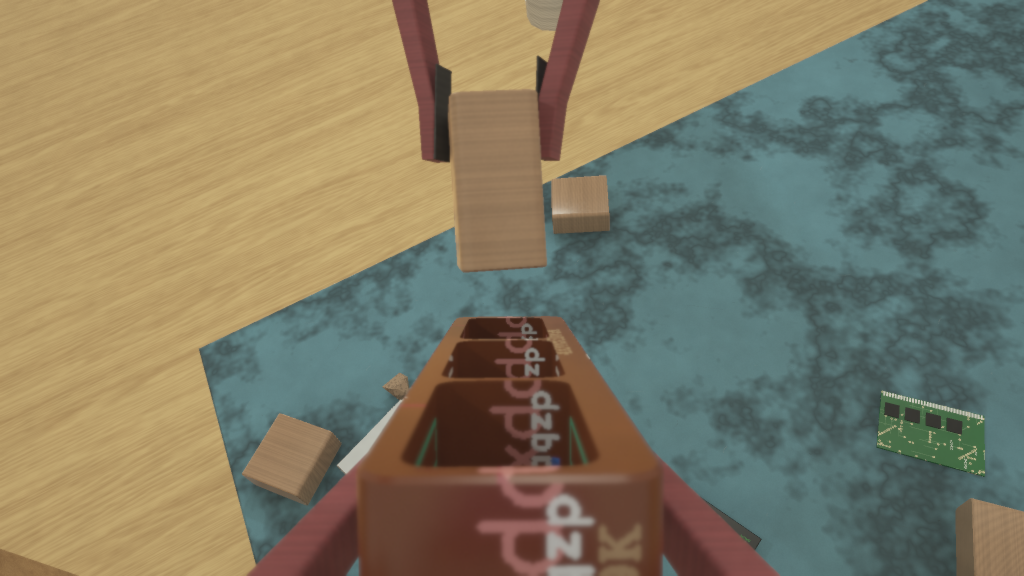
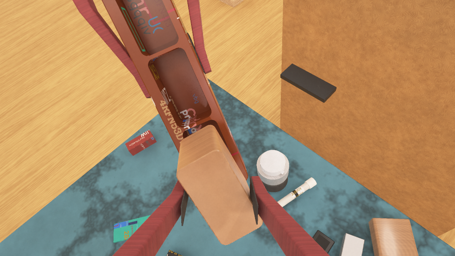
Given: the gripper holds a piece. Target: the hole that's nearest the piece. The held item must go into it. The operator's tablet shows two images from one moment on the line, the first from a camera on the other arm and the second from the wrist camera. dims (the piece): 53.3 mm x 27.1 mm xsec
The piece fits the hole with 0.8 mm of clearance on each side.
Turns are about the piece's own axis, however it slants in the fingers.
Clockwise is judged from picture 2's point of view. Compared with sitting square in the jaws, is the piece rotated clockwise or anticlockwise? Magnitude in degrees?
anticlockwise, 29 degrees
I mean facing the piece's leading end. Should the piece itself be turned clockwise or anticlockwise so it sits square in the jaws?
anticlockwise
